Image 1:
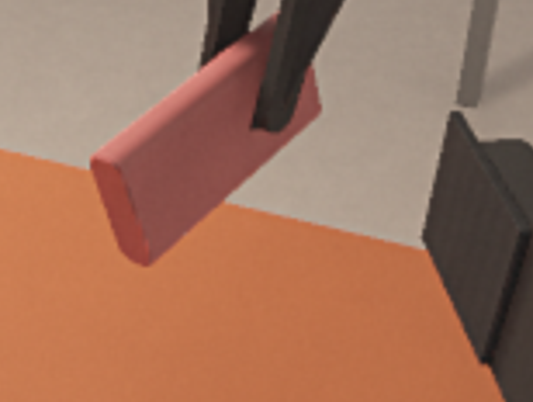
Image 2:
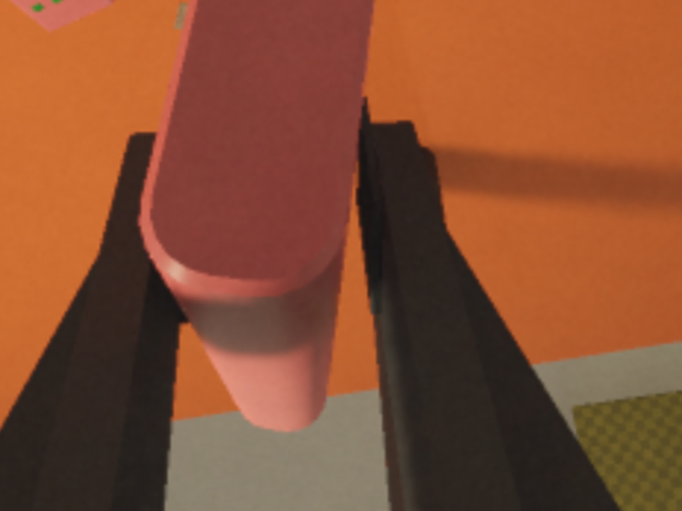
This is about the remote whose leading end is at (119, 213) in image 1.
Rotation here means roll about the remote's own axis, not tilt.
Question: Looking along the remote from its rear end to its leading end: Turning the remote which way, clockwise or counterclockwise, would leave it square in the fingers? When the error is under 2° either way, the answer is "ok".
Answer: counterclockwise
